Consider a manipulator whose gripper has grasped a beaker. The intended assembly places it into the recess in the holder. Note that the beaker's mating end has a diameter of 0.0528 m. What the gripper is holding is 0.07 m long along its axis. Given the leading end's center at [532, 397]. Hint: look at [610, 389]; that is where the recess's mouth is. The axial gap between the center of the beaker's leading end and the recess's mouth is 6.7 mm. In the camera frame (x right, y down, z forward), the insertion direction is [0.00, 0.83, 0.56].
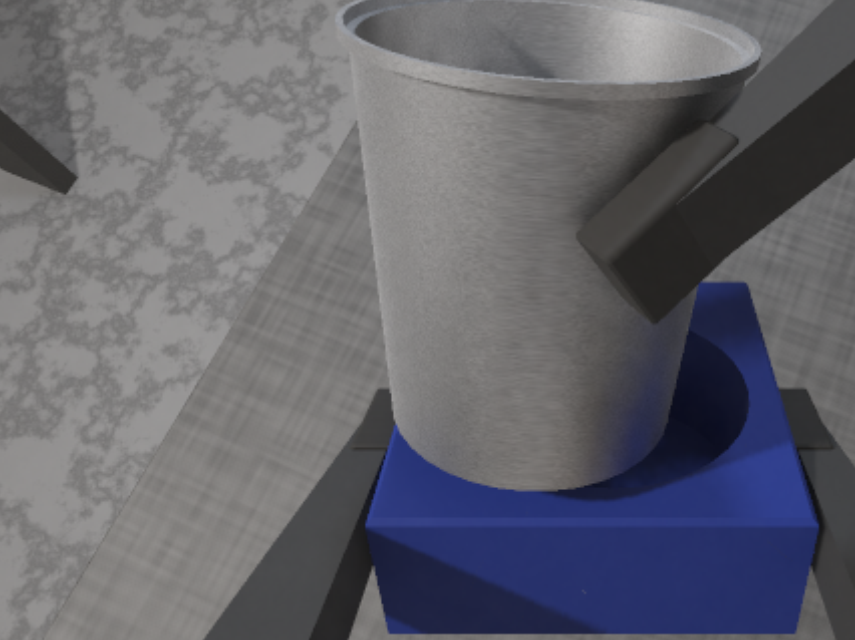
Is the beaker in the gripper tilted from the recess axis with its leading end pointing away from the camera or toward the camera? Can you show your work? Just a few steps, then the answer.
If it were straight, the beaker would be seen about 51° from end-on
It's seen about 54° from end-on
Its tail end leans 54 - 51 = 3° away from the camera, so its leading end points toward the camera
So: toward
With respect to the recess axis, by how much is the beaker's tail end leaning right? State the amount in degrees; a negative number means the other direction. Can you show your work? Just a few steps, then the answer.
Leading end at [532, 397]
50 mm back along its center line: [545, 149]
If it were straight, that would be at [519, 154]
The difference has a component of 25.4 px right
At about 6.19 px/mm, that's 25.4 / 6.19 = 4.1 mm
Its tail end leans asin(4.1 / 50) = 5° that way, so its leading end points left
So: 5
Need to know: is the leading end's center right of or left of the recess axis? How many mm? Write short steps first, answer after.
Leading end at [532, 397], recess at [610, 389]
Gap along the axis ≈ 6.7 mm
Pushed straight in, it lands at [533, 424]
Its miss has a component of 77.8 px left
Scale that way ≈ 4.91 px/mm
Offset = 77.8 / 4.91 = 15.8 mm
So: left, 15.8 mm
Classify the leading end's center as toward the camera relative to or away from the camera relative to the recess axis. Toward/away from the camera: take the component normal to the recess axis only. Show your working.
Leading end at [532, 397], recess at [610, 389]
Gap along the axis ≈ 6.7 mm
Pushed straight in, it lands at [533, 424]
Its miss has a component of 33.3 px toward the camera
Scale that way ≈ 3.14 px/mm
Offset = 33.3 / 3.14 = 10.6 mm
So: toward
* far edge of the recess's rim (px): [605, 314]
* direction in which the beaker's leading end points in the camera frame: [-0.08, 0.85, 0.51]
